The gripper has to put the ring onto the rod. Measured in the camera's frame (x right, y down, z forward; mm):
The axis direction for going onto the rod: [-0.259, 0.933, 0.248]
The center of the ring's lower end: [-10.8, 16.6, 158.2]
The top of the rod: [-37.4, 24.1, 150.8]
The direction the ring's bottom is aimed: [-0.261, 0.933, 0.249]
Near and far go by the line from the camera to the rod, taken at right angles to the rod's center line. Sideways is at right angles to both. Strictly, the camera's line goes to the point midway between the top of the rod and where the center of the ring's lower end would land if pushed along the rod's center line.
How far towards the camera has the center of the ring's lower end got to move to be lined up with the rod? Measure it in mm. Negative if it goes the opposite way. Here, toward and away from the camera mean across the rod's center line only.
+8
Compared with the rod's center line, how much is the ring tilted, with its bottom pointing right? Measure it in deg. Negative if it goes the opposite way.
0
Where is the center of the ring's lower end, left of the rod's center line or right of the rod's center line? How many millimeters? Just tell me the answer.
25 mm right
